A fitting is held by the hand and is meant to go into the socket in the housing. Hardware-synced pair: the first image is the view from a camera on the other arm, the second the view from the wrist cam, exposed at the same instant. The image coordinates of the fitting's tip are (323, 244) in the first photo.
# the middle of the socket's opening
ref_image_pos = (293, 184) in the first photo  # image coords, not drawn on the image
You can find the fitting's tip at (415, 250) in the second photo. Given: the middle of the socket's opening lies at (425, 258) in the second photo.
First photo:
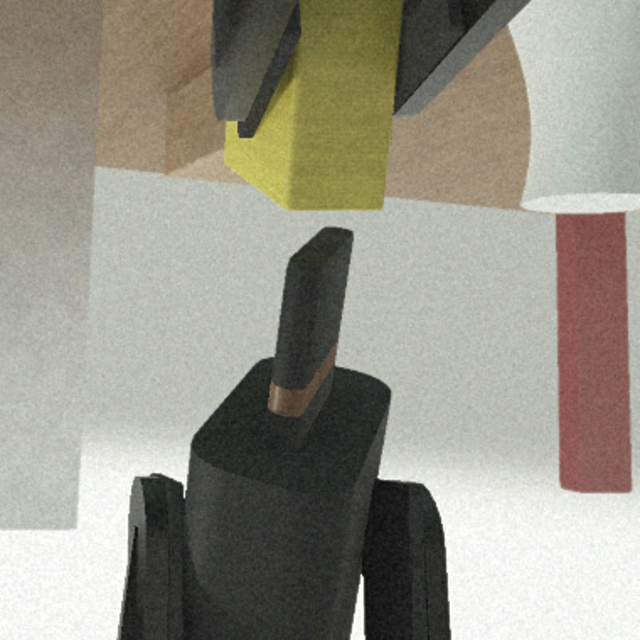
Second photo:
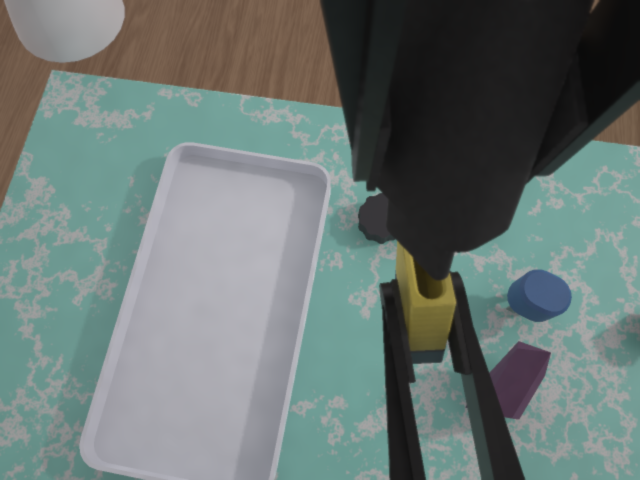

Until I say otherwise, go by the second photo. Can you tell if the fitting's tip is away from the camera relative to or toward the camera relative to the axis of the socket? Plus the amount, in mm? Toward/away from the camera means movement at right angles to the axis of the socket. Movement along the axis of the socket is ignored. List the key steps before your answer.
The second photo: tip at (415, 250), socket at (425, 258)
The first photo: tip at (323, 244), socket at (293, 184)
Let g be the gap along the axis, d the offset away from the second photo's camera, and s the offset to the right in the second photo
s ≈ -3.6 mm
In the second photo it looks 2.0 mm out along the axis: 0.61 g + 0.79 d + 0.01 s = 2.0
In the first photo it looks 9.3 mm out along the axis: 0.98 g - 0.16 d + 0.09 s = 9.3
Solving: g = 9.1 mm, d = -4.4 mm
So: Toward, 4.4 mm
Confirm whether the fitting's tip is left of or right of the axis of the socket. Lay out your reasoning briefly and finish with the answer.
Tip at (415, 250), socket at (425, 258)
Gap along the axis ≈ 9.1 mm
Pushed straight in, it lands at (413, 266)
Its miss has a component of 10.5 px left
Scale that way ≈ 2.94 px/mm
Offset = 10.5 / 2.94 = 3.6 mm
So: Left
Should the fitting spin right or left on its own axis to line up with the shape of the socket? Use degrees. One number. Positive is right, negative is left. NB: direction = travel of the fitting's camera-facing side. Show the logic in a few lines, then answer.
Across its tip, its midline runs from (390, 224) to (442, 278)
Matched to the socket, that would run from (410, 219) to (421, 284)
So it's rolled about 31° right
So: -31
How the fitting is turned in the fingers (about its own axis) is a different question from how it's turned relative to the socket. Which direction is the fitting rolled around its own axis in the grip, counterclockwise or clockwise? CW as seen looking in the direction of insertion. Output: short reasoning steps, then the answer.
Across its tip, its midline runs from (390, 224) to (442, 278)
Square in the fingers, that would run from (410, 219) to (421, 284)
So it's rolled about 31° counterclockwise
So: Counterclockwise
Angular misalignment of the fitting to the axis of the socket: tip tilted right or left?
Left
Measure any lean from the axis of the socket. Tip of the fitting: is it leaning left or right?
Left.
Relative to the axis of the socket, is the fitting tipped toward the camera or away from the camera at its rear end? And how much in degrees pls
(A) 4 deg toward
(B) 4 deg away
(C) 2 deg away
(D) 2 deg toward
C
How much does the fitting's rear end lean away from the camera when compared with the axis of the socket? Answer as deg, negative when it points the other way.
2
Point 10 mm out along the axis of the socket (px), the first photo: (289, 244)
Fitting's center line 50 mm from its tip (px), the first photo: (284, 519)
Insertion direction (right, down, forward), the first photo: [0.02, -0.97, -0.25]
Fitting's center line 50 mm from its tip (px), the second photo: (437, 128)
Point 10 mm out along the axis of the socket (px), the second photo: (427, 239)
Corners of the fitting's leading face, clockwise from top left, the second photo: (384, 227), (396, 221), (449, 275), (436, 282)
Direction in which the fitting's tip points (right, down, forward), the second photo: [0.02, 0.65, 0.76]
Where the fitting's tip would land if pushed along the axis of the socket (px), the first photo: (328, 189)
